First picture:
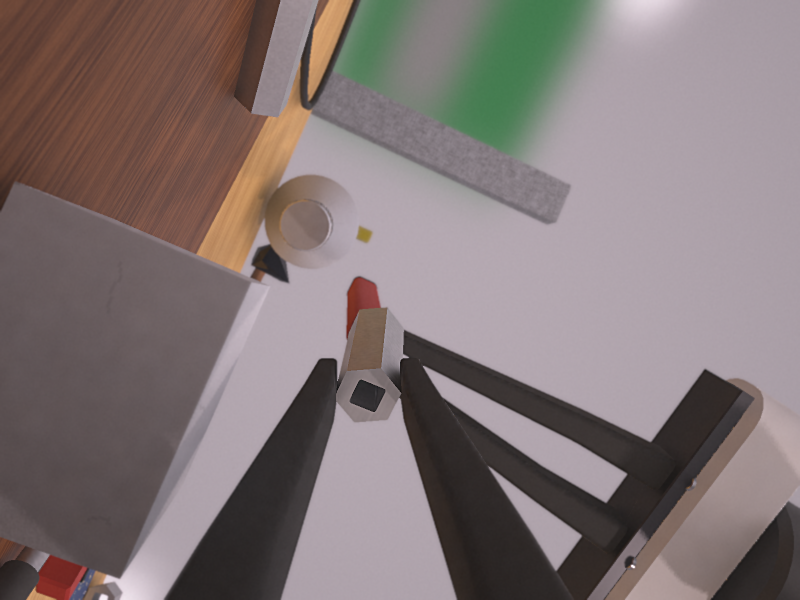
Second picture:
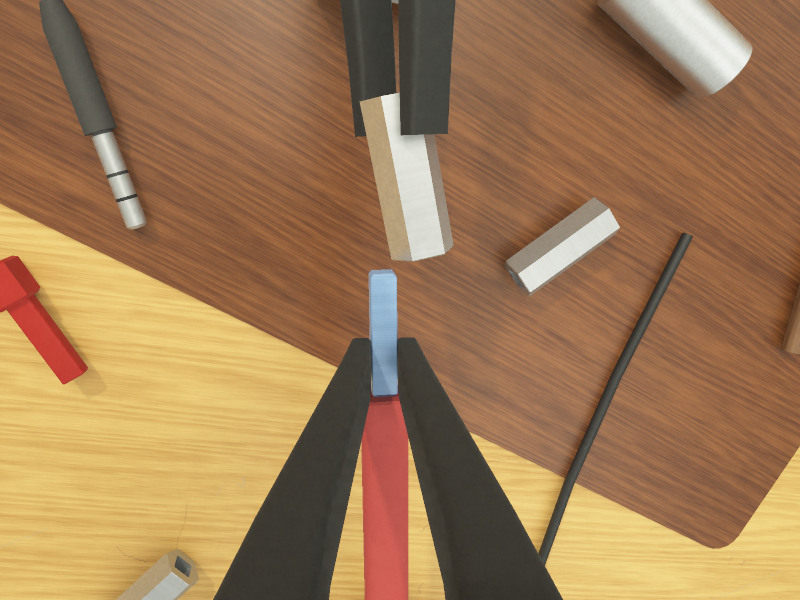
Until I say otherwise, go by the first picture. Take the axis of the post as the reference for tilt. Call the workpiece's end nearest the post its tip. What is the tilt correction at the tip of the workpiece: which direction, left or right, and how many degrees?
Left, 6°

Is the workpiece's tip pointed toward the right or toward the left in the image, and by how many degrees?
Toward the right, 6°

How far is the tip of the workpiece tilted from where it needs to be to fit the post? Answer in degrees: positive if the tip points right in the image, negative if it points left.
+6°

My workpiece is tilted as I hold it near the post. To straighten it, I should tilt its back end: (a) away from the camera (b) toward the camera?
b

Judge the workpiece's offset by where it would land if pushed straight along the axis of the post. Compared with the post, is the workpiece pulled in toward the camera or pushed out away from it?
Pulled in

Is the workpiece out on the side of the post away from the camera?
No

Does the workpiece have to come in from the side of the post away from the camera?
No

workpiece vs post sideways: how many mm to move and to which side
3.4 mm, left

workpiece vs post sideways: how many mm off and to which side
3.4 mm, right

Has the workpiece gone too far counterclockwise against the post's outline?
Yes

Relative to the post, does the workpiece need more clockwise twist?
Yes.
